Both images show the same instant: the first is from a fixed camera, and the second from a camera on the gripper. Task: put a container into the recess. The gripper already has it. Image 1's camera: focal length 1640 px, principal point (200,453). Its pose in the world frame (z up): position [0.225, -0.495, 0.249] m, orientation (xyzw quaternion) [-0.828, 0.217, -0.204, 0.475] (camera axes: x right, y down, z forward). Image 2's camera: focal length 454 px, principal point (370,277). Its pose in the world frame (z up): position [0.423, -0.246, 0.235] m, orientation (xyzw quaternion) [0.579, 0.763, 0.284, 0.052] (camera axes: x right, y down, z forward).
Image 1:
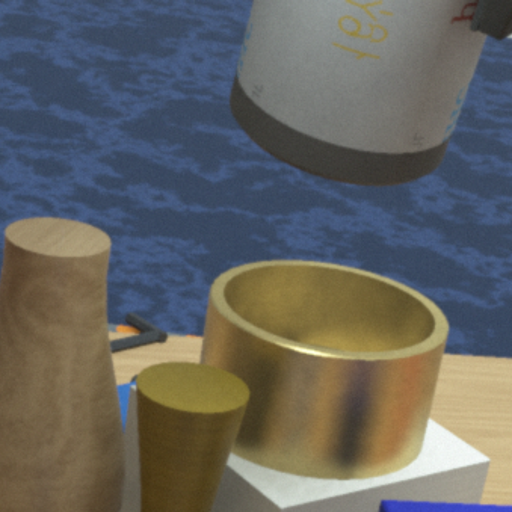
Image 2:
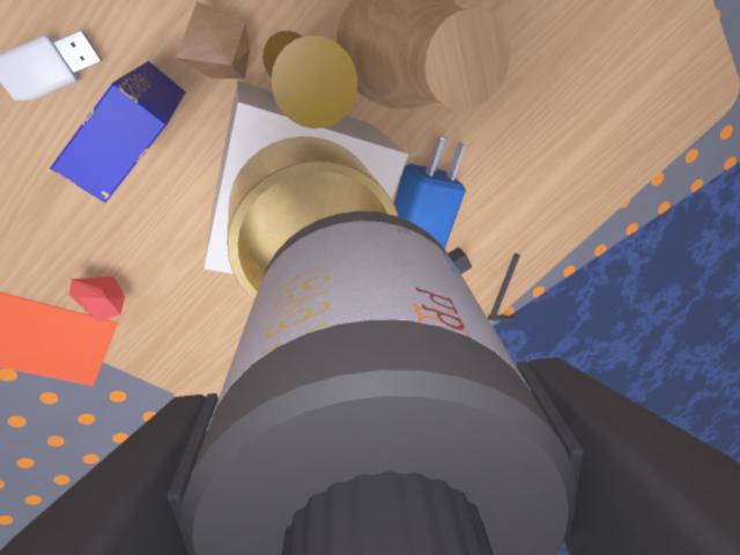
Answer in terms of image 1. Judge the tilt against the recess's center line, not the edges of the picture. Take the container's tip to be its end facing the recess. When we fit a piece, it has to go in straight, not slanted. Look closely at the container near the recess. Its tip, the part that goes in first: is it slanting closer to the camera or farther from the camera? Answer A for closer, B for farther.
B
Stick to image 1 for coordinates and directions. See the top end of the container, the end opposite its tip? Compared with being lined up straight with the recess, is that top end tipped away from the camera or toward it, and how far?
Toward the camera, 10 degrees.
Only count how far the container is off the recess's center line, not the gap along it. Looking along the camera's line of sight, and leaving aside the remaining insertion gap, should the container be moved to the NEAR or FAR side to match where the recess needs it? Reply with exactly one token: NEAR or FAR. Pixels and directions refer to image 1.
FAR
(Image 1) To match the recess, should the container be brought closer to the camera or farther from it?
Farther
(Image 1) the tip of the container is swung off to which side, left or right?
left
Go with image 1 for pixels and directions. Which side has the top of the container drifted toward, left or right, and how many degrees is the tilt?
Right, 6°
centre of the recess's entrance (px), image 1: (329,306)
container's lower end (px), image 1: (335,130)
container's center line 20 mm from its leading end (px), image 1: (357,55)
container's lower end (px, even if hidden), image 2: (361,305)
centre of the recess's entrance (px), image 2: (318,247)
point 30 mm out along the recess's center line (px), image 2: (333,291)
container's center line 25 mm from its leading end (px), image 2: (366,360)
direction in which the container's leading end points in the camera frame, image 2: [-0.06, -0.42, 0.91]
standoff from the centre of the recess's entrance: 45.4 mm
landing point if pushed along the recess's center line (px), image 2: (331,235)
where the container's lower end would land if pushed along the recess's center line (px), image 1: (304,303)
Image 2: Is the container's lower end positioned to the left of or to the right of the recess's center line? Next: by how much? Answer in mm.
5.8 mm right
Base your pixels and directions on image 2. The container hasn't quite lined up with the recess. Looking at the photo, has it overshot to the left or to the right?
It has overshot to the right.
